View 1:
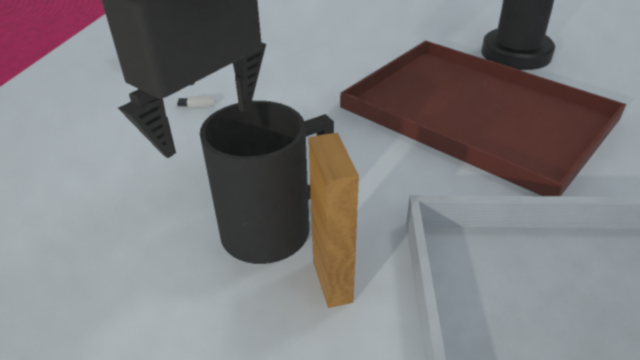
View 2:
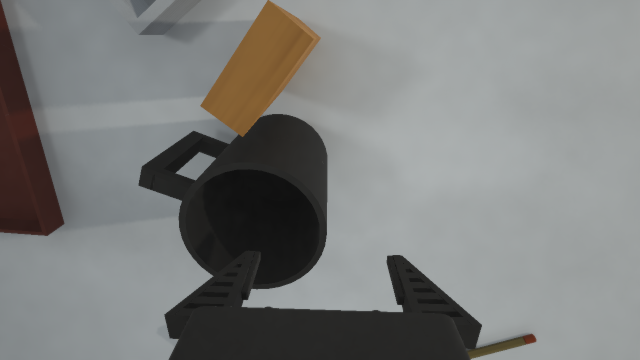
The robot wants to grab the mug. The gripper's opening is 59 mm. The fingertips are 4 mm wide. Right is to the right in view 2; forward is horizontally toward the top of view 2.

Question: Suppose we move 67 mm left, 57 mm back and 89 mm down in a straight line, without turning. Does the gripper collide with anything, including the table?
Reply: Yes
